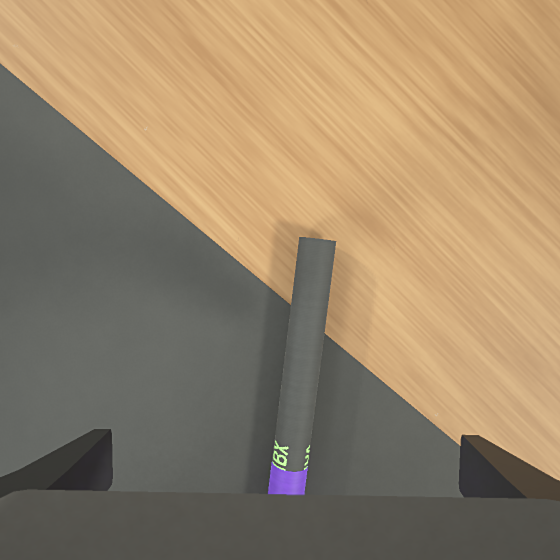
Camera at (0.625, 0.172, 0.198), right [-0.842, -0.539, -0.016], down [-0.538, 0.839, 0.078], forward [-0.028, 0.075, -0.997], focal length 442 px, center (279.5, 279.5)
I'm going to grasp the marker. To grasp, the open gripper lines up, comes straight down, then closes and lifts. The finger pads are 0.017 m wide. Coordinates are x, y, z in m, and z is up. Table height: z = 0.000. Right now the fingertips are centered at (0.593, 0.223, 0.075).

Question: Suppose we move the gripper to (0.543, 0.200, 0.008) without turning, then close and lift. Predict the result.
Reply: A finger hits the marker on the way in.

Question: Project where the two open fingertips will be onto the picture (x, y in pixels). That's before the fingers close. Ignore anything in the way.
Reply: (294, 399) and (522, 402)

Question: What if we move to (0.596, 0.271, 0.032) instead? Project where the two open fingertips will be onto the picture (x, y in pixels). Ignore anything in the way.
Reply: (86, 496) and (340, 501)

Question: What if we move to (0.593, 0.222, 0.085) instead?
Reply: (101, 468) and (476, 474)

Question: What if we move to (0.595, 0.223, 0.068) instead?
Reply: (114, 439) and (443, 445)
